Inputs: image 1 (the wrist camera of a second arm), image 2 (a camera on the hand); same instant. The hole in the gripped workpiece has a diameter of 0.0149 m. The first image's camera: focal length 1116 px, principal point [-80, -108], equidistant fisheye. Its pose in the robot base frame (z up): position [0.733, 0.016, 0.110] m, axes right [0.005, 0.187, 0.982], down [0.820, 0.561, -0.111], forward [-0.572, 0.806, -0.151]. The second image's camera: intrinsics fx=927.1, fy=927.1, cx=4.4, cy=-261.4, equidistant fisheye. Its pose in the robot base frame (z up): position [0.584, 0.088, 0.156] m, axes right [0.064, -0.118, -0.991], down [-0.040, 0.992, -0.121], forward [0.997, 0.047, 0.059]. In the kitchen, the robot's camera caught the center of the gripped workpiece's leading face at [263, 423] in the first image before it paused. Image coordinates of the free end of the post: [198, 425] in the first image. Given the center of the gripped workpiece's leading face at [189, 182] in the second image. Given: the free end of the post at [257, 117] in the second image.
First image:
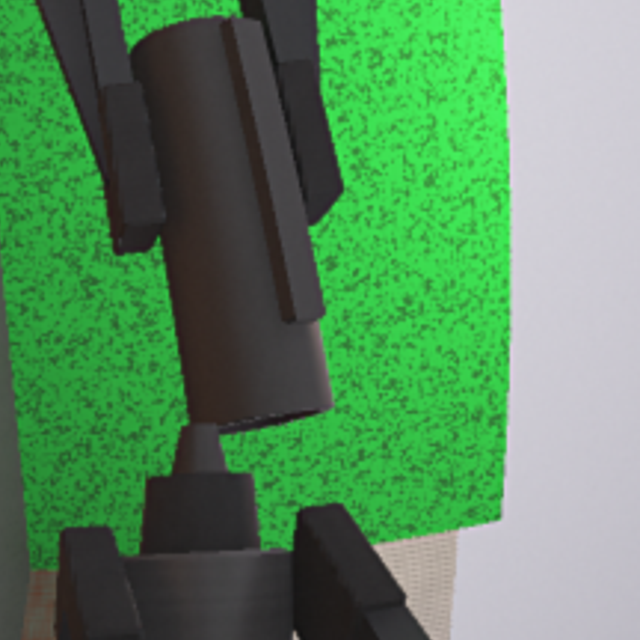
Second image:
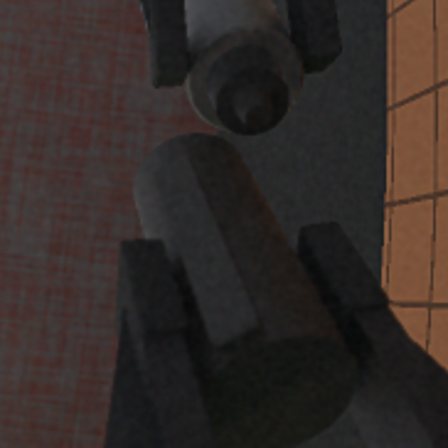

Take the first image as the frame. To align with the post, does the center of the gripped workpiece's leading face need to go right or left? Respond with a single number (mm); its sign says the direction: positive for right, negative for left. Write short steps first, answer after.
Leading end at [263, 423], post at [198, 425]
Gap along the axis ≈ 1.3 mm
Pushed straight on, it lands at [263, 433]
Its miss has a component of 64.8 px right
Scale that way ≈ 8.3 px/mm
Offset = 64.8 / 8.3 = 7.8 mm
Answer: -7.8
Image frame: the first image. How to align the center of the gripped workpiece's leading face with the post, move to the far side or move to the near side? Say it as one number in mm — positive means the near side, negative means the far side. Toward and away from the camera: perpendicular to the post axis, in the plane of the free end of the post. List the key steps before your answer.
The first image: leading end at [263, 423], post at [198, 425]
The second image: leading end at [189, 182], post at [257, 117]
Let g be the gap along the axis, d the offset away from the first image's camera, and s the offset to the right in the first image
s ≈ 7.8 mm
In the first image it looks -0.3 mm out along the axis: 0.99 g - 0.12 d = -0.3
In the second image it looks 6.7 mm out along the axis: 0.45 g + 0.76 d - 0.47 s = 6.7
Solving: g = 1.3 mm, d = 12.9 mm
Answer: +12.9
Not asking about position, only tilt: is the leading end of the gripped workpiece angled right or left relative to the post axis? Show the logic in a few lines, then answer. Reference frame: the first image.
Leading end at [263, 423]
50 mm back along its center line: [196, 69]
If it were straight, that would be at [239, 67]
The difference has a component of 43.4 px left
At about 7.03 px/mm, that's 43.4 / 7.03 = 6.2 mm
Its back end leans asin(6.2 / 50) = 7° that way, so its leading end points right
Answer: right
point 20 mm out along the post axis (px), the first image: [193, 262]
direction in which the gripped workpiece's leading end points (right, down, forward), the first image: [0.08, 0.82, -0.56]
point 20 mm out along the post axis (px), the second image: [277, 177]
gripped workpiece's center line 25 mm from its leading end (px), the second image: [224, 266]
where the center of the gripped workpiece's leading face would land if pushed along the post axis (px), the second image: [189, 179]
